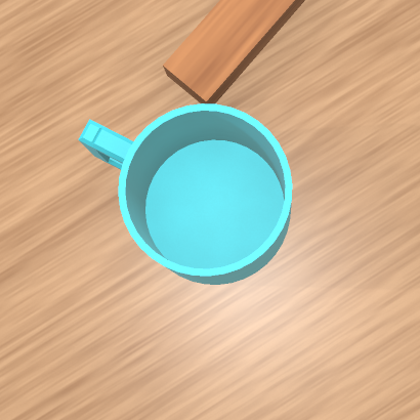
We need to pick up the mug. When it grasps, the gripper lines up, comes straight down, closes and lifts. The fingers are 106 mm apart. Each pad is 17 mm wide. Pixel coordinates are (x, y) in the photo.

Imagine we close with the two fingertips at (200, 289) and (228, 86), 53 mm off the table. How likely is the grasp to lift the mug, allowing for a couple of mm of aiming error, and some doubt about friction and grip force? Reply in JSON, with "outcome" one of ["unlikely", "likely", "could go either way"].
{"outcome": "likely"}
